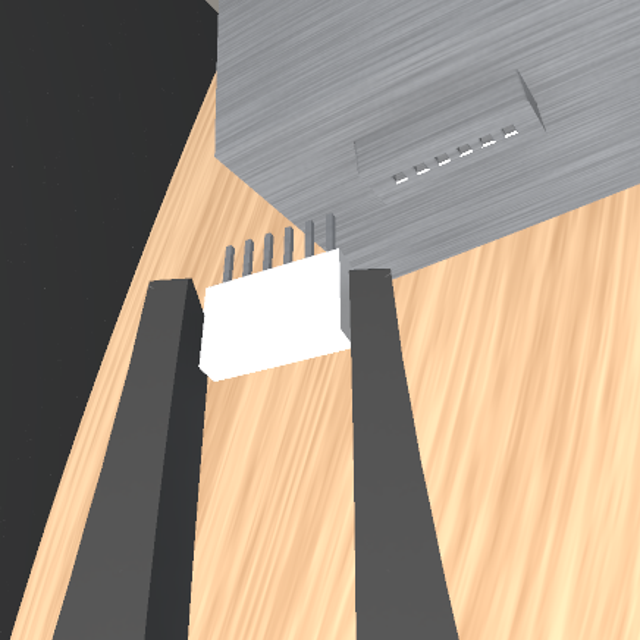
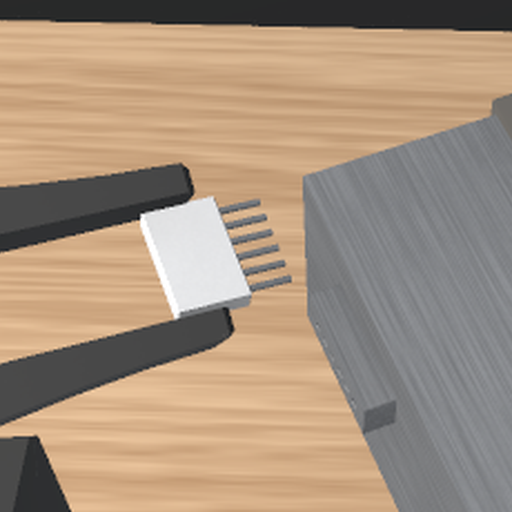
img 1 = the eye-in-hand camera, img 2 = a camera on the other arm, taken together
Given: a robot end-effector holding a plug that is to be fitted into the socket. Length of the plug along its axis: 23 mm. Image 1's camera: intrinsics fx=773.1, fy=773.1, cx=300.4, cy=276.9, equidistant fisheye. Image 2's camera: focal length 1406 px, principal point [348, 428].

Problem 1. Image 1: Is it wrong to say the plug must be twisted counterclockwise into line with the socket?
No
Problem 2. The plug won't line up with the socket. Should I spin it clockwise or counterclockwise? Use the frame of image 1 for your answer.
Spin it 8° counterclockwise.
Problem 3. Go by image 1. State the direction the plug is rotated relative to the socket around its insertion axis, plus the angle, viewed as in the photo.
clockwise, 8°
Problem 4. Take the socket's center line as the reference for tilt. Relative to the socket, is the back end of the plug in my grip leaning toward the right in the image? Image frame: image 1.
No
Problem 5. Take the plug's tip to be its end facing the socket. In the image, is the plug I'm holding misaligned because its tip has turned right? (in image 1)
Yes
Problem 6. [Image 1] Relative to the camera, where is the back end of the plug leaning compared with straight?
Toward the camera
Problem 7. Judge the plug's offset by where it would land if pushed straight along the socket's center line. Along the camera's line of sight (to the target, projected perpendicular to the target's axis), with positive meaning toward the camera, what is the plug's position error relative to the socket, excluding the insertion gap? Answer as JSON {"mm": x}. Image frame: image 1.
{"mm": -13}
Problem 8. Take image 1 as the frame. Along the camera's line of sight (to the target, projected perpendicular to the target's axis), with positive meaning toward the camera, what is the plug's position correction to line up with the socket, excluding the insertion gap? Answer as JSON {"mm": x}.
{"mm": 13}
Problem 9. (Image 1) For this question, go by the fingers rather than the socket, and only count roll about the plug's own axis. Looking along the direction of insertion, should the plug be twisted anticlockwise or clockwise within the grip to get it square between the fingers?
clockwise
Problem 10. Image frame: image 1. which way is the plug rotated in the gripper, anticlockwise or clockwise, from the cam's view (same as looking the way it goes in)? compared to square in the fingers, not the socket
anticlockwise
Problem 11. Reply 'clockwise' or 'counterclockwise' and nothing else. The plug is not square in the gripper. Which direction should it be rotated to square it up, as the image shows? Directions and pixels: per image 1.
clockwise
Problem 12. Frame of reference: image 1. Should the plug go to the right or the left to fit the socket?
It should go to the right.
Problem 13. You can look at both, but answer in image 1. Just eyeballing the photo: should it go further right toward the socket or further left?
It should go further right.
